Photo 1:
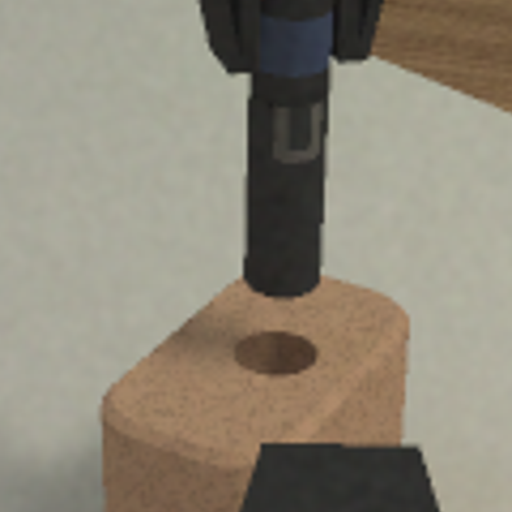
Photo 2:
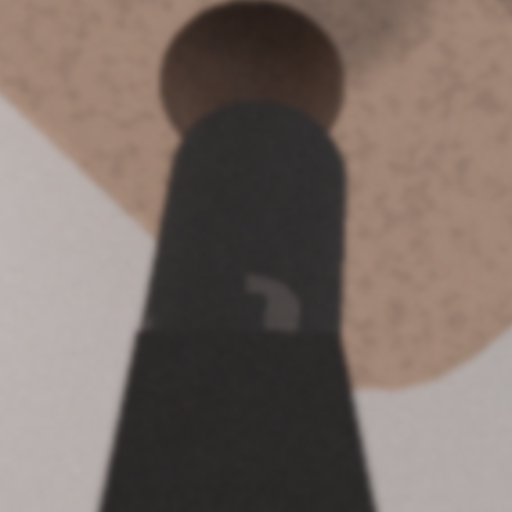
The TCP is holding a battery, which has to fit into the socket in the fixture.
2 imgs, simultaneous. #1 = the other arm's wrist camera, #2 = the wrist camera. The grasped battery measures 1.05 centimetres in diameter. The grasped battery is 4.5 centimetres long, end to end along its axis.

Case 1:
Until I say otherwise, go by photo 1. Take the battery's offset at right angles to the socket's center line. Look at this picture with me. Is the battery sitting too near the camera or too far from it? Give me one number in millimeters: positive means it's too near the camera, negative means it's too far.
-1 mm
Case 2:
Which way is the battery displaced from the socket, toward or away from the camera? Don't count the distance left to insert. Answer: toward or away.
away
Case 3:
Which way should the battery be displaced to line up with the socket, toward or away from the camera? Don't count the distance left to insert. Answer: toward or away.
toward
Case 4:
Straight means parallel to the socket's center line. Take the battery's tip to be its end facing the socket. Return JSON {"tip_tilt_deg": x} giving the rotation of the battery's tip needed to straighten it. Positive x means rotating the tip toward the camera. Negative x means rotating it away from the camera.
{"tip_tilt_deg": 1.8}
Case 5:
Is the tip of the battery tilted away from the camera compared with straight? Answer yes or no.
yes
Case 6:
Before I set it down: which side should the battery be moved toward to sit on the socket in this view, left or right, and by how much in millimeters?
Left, 1 millimeter
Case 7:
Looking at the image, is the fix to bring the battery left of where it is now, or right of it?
The fix is to bring it left.
